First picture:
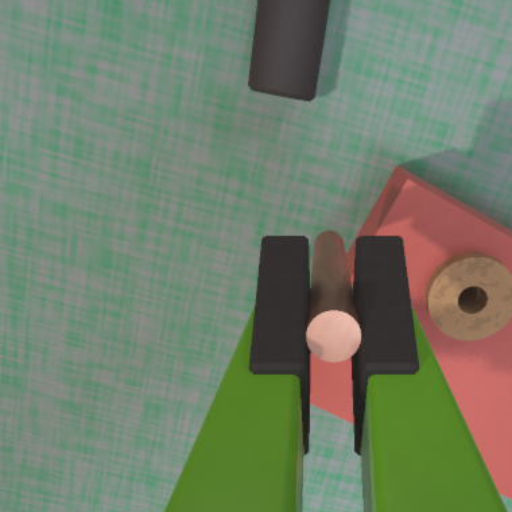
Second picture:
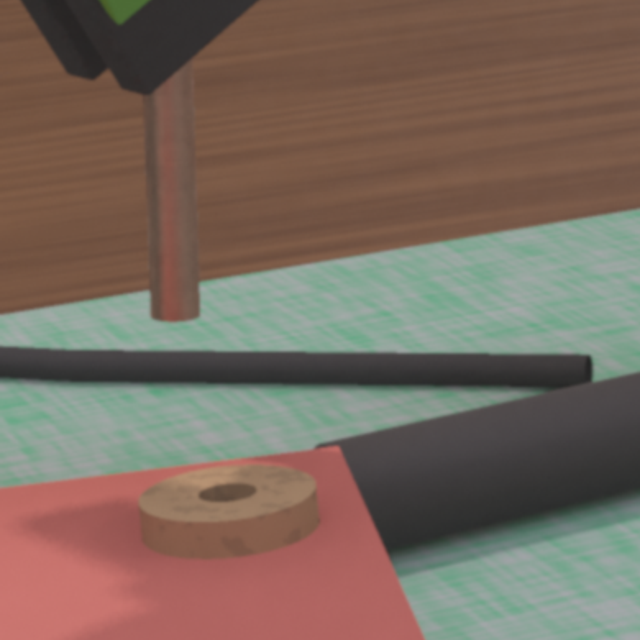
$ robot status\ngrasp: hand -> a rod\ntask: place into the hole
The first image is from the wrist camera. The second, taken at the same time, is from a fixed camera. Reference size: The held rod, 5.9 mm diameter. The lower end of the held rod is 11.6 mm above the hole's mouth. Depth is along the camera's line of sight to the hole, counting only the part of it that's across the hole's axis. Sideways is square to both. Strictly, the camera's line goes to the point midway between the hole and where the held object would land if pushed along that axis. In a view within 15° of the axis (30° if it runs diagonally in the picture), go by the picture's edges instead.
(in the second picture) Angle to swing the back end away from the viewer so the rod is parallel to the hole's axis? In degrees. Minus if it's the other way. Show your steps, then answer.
If it were straight, the rod would be seen about 75° from end-on
It's seen about 75° from end-on
Its back end leans 75 - 75 = 0°
=> 0
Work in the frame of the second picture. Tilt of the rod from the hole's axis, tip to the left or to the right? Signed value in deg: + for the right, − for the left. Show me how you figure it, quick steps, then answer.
Tip at (175, 315)
20 mm back along its center line: (170, 153)
If it were straight, that would be at (159, 154)
The difference has a component of 11.3 px to the right
At about 8.54 px/mm, that's 11.3 / 8.54 = 1.3 mm
Its back end leans asin(1.3 / 20) = 4° that way, so its tip points to the left
=> -4
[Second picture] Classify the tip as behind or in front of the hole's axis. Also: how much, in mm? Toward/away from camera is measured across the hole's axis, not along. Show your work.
The second picture: tip at (175, 315), hole at (227, 492)
The first picture: tip at (329, 245), hole at (472, 300)
Let g be the gap along the axis, d the offset away from the second picture's camera, and s the offset to the right in the second picture
s ≈ -3.9 mm
In the second picture it looks 21.9 mm out along the axis: 0.95 g + 0.31 d = 21.9
In the first picture it looks -23.8 mm out along the axis: 0.39 g - 0.85 d - 0.36 s = -23.8
Solving: g = 11.6 mm, d = 35.0 mm
=> 35.0 mm behind
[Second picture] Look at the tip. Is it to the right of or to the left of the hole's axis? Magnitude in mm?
3.9 mm left
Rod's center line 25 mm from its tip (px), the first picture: (330, 275)
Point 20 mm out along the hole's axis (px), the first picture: (495, 334)
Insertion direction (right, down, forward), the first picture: [0.03, -0.39, 0.92]
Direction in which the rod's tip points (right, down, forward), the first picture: [0.00, -0.33, 0.94]
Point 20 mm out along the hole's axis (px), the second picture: (210, 321)
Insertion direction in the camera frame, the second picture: [0.04, 0.96, 0.28]
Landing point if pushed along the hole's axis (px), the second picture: (184, 407)
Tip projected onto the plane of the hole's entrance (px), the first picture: (329, 232)
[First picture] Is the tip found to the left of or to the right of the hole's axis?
Left
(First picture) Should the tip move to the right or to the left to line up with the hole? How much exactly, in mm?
23.9 mm right
